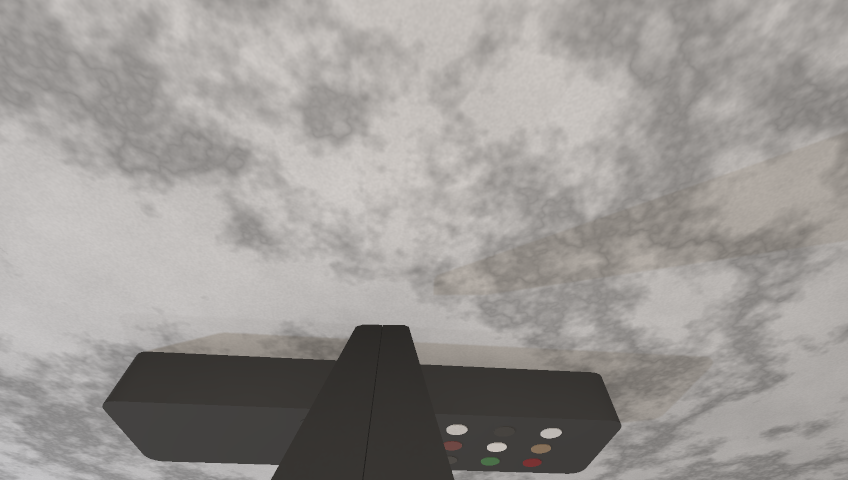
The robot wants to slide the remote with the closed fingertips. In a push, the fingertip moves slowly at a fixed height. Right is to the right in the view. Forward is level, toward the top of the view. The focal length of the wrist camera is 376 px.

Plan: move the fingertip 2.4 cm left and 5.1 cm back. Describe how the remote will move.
It slides, and turns counterclockwise by about 15° (seen from above).

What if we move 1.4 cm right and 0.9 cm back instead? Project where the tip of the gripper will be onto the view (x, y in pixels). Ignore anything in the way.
(435, 352)

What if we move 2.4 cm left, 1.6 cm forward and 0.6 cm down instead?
(289, 275)

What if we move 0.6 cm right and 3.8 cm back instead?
(408, 402)
